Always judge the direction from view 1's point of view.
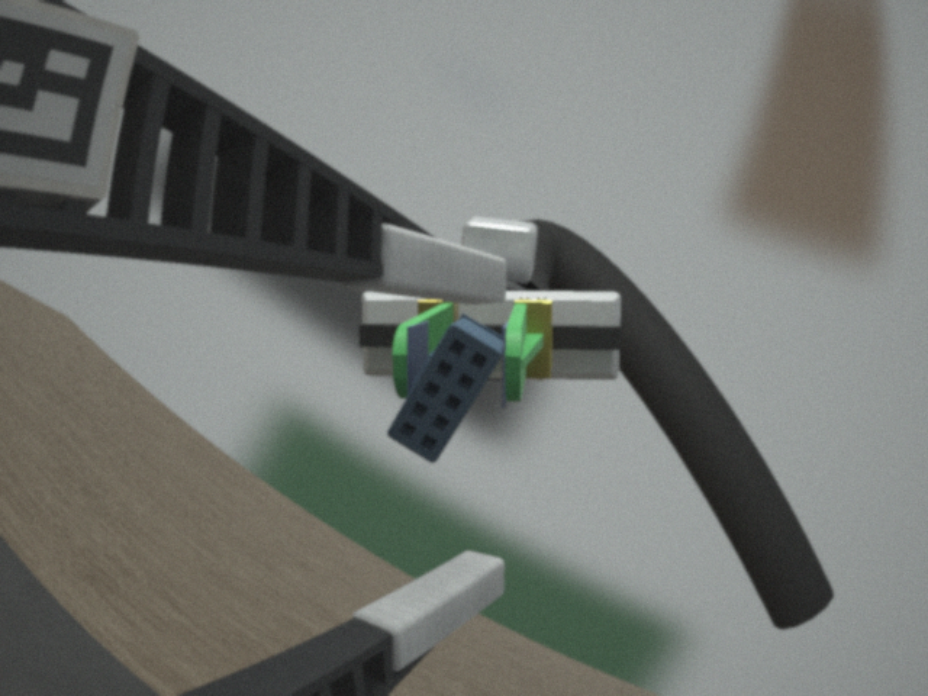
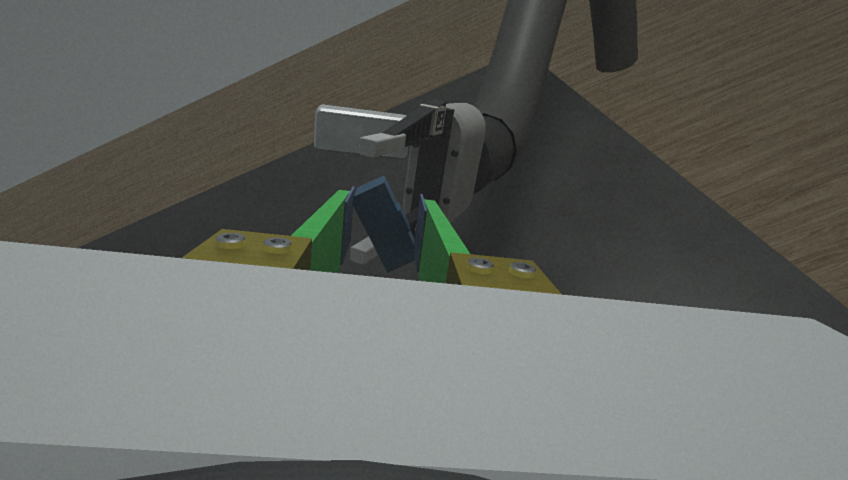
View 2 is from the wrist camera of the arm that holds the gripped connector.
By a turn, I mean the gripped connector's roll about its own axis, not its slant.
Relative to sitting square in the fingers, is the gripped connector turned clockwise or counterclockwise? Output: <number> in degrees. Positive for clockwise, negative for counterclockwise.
31
